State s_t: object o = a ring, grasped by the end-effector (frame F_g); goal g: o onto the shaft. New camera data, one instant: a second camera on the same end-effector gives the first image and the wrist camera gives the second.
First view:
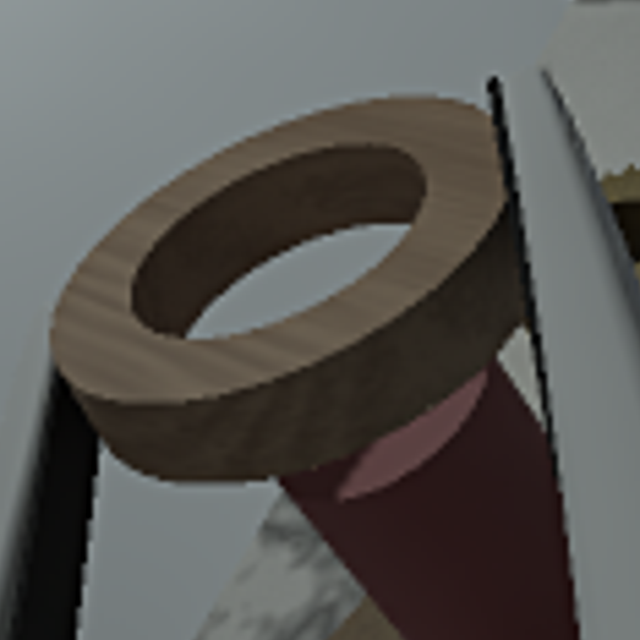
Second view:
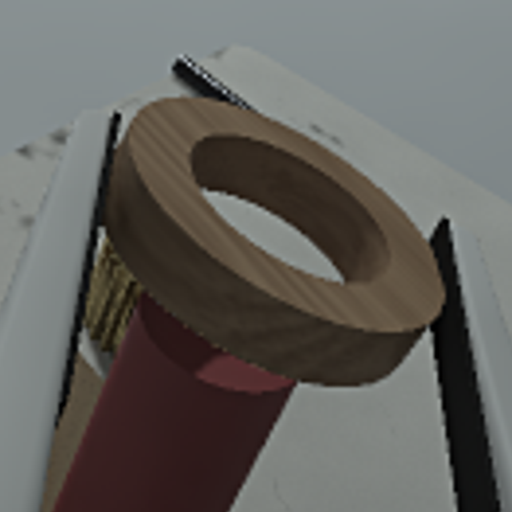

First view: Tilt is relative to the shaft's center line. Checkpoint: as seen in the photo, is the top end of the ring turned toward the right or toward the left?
right

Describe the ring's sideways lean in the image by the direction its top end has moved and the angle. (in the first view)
Right, 8.4°

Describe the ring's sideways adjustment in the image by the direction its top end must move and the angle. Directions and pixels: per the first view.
Left, 8.4°
